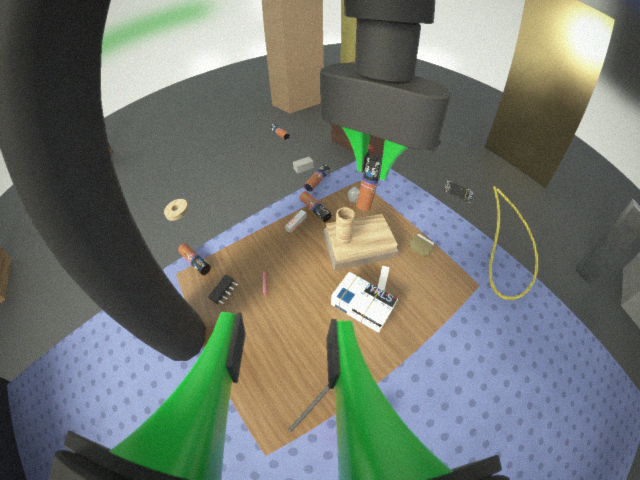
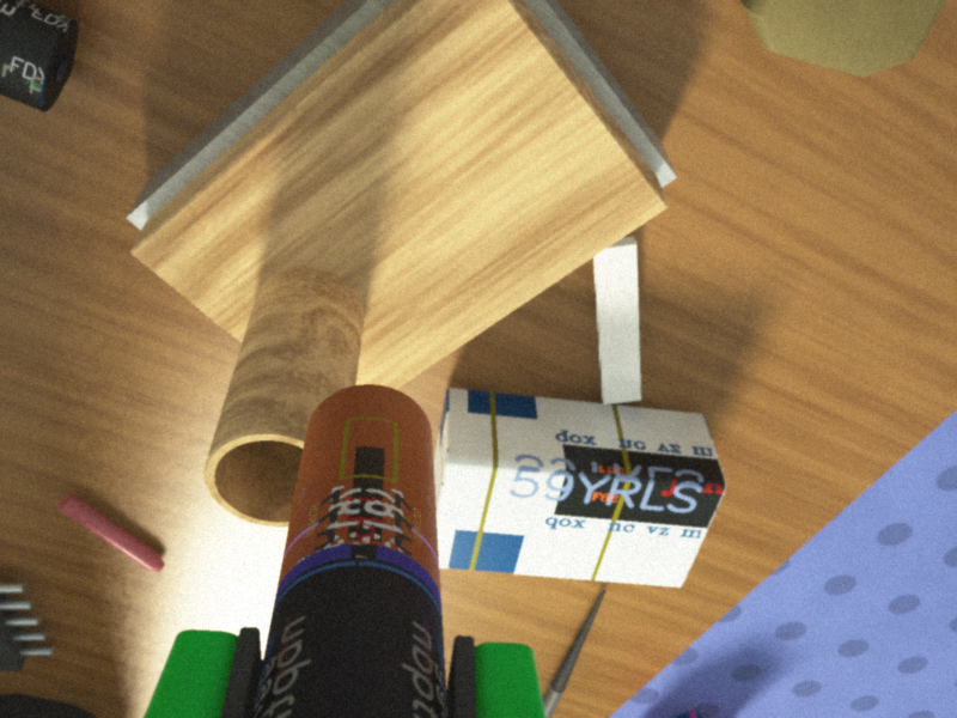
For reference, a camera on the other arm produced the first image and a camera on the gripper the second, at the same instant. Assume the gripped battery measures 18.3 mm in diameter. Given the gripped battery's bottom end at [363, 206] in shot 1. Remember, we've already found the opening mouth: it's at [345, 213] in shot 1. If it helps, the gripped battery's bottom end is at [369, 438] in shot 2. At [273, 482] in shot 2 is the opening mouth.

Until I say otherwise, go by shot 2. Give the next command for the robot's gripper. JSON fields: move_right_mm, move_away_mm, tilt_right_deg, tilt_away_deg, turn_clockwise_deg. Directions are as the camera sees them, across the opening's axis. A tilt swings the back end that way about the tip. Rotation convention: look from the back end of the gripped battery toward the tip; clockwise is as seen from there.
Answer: {"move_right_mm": -13.3, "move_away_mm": 18.5, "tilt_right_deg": 0, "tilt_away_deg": 12, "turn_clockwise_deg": 0}
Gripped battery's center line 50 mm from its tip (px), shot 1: [372, 170]
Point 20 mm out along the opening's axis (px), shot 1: [346, 201]
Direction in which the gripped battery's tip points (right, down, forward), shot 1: [-0.12, 0.74, 0.66]
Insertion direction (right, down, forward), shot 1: [0.02, 0.63, 0.78]
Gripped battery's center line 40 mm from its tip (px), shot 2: [357, 631]
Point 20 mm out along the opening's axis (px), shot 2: [252, 583]
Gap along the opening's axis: 6.3 mm
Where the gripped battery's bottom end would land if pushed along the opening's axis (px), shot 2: [372, 410]
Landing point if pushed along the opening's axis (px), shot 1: [363, 210]

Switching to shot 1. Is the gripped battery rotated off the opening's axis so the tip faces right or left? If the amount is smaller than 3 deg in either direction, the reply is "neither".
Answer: Left

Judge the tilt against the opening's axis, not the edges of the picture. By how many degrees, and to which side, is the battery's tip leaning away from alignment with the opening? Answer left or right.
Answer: 6 degrees, left

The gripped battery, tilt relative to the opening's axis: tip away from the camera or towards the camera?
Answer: Towards

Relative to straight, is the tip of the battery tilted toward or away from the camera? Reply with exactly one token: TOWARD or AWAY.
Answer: TOWARD

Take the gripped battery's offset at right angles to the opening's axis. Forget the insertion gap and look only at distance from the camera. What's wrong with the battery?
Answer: Too far from the camera.

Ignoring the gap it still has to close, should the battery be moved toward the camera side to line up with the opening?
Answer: Yes
